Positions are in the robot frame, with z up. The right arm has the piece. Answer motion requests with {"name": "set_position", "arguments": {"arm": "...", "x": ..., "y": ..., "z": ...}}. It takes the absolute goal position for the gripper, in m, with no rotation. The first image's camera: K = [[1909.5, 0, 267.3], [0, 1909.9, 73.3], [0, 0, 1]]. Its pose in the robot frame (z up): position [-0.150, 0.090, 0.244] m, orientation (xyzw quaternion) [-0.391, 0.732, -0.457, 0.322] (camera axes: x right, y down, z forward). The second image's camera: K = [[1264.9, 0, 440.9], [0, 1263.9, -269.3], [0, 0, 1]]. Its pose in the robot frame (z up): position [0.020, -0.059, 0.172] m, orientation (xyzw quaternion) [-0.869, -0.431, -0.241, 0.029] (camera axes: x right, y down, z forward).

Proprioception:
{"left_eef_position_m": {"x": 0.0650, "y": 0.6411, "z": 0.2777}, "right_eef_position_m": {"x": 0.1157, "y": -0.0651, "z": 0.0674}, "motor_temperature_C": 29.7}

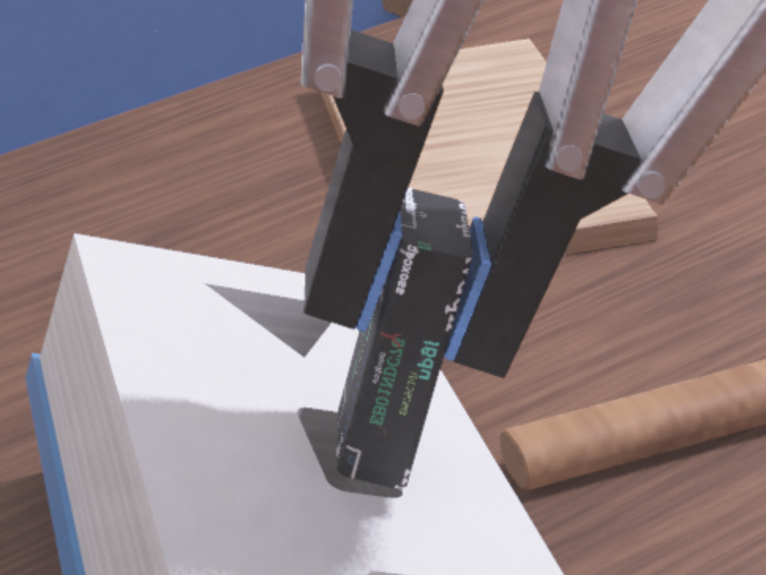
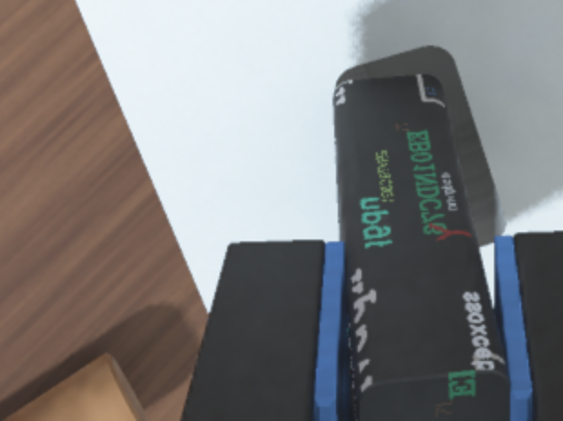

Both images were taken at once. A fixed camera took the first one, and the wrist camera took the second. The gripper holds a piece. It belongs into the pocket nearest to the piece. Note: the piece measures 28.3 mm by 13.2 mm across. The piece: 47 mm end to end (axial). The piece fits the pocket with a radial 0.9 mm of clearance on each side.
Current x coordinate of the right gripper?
0.1157
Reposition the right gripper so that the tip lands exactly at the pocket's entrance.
{"name": "set_position", "arguments": {"arm": "right", "x": 0.1167, "y": -0.0606, "z": 0.0676}}
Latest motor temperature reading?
29.7 C
